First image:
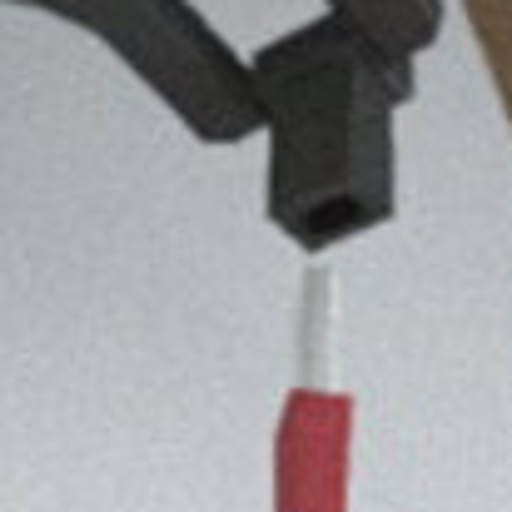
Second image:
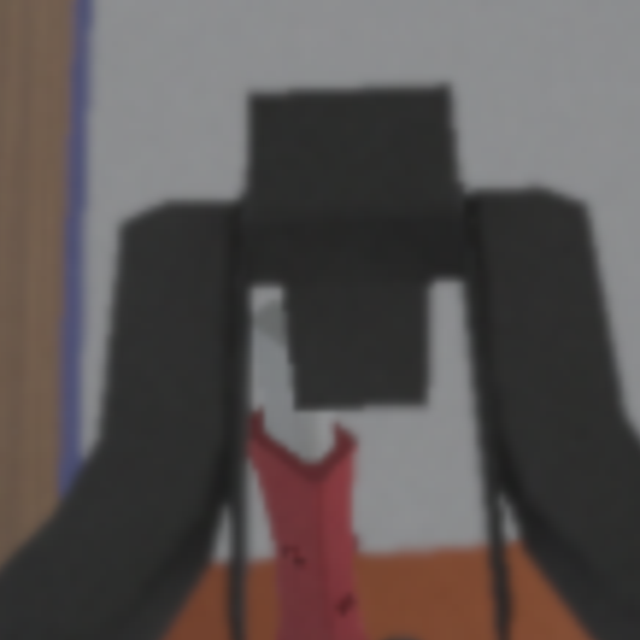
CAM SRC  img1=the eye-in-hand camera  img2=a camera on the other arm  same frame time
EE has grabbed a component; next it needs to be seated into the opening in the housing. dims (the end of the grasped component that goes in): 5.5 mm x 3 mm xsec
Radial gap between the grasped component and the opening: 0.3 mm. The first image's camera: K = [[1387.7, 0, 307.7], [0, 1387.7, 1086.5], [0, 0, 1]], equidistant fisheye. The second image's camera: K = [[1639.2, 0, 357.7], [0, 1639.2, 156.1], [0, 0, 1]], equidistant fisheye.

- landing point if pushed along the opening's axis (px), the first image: (316, 267)
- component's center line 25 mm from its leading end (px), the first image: (310, 506)
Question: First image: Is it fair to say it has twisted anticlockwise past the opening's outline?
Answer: Yes
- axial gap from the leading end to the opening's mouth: 0.22 cm
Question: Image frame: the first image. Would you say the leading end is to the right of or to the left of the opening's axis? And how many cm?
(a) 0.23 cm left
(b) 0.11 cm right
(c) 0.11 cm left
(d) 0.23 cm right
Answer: c
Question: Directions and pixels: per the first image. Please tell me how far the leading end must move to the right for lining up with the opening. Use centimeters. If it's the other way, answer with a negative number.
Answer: 0.11
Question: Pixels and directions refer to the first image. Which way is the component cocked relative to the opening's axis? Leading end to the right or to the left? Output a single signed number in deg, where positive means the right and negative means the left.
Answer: 0
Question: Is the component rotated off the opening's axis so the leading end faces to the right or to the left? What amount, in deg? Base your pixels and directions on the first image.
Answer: 0 degrees
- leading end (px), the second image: (287, 327)
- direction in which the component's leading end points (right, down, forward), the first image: [0.02, -0.99, 0.16]
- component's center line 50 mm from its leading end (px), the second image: (317, 600)
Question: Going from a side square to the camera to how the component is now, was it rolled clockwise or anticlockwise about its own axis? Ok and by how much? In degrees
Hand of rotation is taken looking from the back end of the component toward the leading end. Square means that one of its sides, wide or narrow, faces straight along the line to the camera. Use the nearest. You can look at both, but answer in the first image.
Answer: Can't tell exactly from this view: probably between 35 degrees clockwise and 7 degrees clockwise. A closer look or another angle would help.
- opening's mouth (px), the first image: (330, 215)
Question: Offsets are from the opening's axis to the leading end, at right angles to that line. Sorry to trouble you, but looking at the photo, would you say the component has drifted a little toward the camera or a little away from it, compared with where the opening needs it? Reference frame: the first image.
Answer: away
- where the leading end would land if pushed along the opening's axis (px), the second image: (286, 310)
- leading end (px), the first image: (315, 284)
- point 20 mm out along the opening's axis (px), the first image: (326, 387)
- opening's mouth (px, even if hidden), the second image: (360, 367)
